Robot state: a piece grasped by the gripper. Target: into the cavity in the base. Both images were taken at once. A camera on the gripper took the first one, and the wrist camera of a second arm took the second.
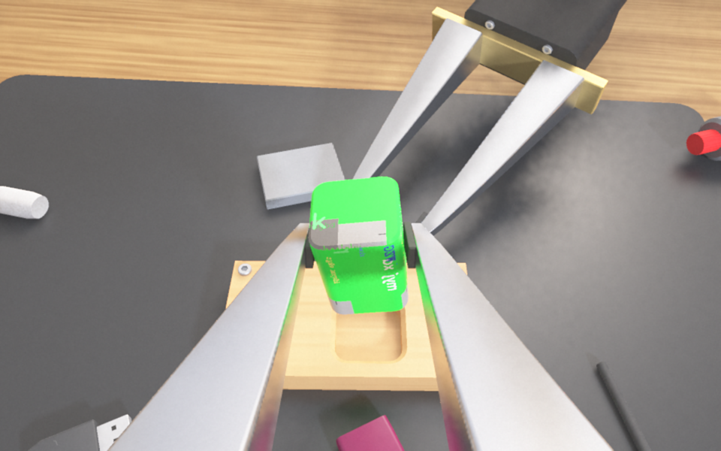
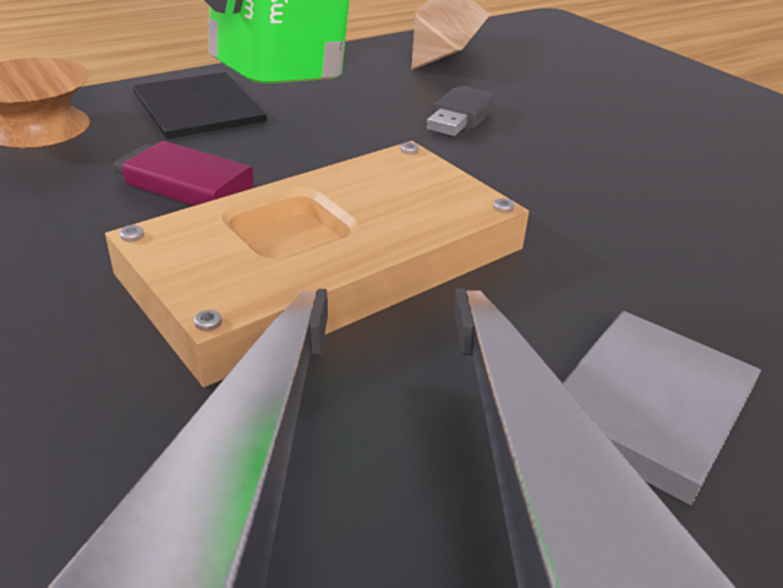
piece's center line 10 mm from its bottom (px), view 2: x=277, y=24
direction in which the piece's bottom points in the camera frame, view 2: [-0.15, 0.84, 0.53]
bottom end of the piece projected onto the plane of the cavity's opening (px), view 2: x=282, y=213
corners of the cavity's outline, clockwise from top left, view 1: x=336, y=299, x=400, y=299, x=403, y=359, x=333, y=358
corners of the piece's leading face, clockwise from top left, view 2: x=205, y=52, x=290, y=48, x=344, y=77, x=256, y=84
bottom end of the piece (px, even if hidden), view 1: x=369, y=280
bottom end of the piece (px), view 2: x=274, y=64
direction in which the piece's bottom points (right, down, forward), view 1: [0.13, 0.63, 0.77]
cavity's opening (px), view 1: x=368, y=327

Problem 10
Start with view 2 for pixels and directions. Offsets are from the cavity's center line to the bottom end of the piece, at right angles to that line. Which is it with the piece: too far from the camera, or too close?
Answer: Too far from the camera, 4 mm.

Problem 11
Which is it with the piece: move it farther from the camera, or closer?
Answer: Move it closer to the camera, 4 mm.
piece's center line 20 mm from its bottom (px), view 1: x=362, y=247

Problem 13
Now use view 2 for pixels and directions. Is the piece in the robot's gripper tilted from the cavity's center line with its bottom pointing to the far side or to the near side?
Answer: near side

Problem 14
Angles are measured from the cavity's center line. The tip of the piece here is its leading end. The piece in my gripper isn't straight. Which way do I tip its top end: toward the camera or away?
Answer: Toward the camera.

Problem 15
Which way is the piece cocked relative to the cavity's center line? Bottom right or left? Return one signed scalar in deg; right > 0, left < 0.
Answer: -6

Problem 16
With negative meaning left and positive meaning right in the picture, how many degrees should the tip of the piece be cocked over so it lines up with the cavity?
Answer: 6°
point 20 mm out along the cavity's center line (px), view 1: x=369, y=303
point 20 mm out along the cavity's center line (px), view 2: x=287, y=156
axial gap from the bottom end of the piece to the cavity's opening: 0.044 m
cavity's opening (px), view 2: x=289, y=220
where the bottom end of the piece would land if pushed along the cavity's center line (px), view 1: x=367, y=337
